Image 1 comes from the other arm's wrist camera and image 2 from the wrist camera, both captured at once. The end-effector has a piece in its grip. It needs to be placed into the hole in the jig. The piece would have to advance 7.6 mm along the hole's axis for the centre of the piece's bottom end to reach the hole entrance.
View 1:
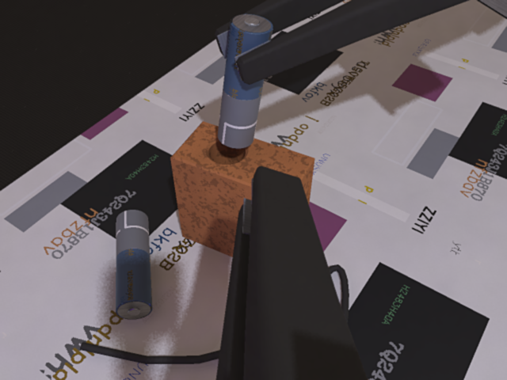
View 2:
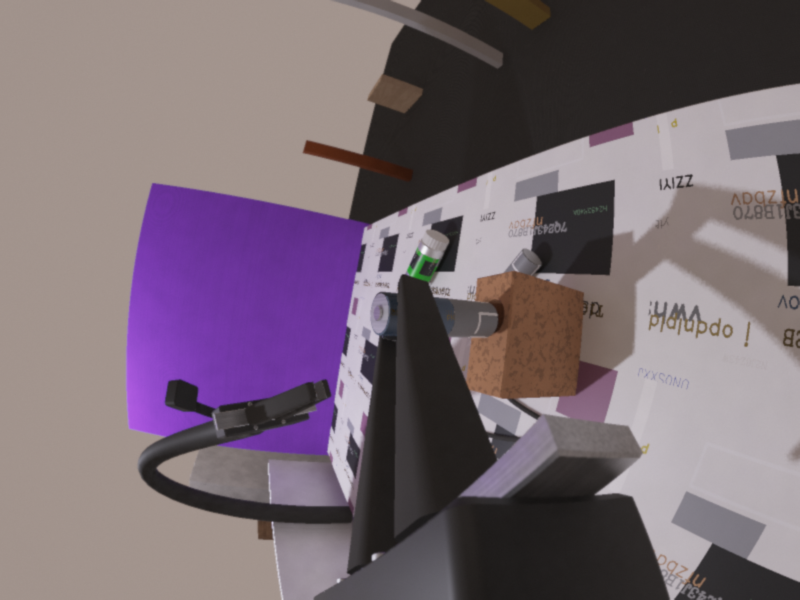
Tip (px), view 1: (235, 137)
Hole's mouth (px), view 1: (227, 149)
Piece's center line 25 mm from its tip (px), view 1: (240, 101)
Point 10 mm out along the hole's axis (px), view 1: (226, 136)
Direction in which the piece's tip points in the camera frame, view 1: [-0.14, 0.72, 0.68]
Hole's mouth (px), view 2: (490, 316)
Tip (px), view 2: (485, 320)
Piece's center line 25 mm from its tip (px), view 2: (453, 318)
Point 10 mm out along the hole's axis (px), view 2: (478, 313)
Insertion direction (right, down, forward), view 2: [0.92, 0.16, 0.37]
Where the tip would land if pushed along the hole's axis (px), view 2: (494, 321)
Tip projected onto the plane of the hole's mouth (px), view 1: (235, 147)
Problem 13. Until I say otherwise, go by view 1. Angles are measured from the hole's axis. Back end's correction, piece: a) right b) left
b
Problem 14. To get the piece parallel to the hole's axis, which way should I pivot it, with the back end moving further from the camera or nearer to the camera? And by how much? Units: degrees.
Nearer, 3°
